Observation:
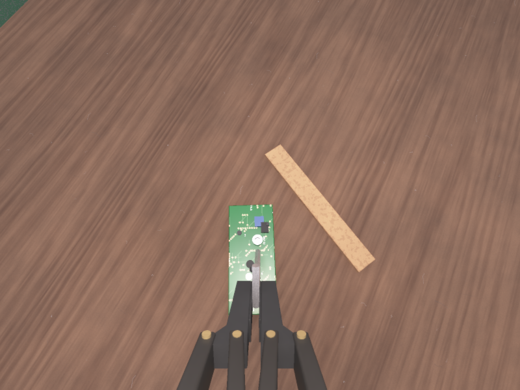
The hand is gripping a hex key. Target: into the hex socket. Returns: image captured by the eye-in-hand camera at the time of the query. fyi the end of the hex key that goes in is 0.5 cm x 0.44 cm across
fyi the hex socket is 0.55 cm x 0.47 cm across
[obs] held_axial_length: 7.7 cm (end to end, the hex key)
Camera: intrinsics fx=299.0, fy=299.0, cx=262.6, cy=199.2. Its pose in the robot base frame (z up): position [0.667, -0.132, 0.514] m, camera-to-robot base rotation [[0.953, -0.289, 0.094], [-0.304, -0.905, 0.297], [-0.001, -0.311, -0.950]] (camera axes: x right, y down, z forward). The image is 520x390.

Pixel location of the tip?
(257, 251)

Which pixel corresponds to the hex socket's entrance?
(257, 239)

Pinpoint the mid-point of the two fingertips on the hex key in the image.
(256, 290)

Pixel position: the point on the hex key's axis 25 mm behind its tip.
(257, 265)

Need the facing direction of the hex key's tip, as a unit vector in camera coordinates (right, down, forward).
[0.00, -0.27, 0.96]

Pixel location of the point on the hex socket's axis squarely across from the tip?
(257, 237)

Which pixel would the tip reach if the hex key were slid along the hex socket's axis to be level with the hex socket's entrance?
(258, 253)

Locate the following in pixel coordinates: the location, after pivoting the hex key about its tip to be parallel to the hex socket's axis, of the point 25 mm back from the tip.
(257, 246)

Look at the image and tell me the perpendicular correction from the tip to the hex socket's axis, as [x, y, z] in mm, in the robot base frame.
[3.2, 12.0, 0.0]

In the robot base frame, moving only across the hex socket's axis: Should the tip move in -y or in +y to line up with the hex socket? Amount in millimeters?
12 mm +y

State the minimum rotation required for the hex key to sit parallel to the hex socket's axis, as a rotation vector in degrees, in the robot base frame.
[-32, 10, 0]

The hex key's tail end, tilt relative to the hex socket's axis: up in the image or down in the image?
down

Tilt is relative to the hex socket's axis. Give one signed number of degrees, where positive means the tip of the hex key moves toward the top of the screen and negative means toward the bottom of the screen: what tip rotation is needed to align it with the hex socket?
-33.8

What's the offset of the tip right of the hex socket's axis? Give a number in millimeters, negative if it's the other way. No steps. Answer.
1

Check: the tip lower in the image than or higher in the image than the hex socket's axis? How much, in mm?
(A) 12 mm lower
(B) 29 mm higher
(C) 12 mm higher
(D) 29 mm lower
A

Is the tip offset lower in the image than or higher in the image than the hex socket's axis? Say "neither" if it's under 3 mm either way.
lower

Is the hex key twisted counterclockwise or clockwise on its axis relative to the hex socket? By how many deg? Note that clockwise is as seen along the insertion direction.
Hard to tell from this view: probably between 9.0° clockwise and 34.0° counterclockwise. A closer look or another angle would help.

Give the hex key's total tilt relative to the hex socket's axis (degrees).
33.8
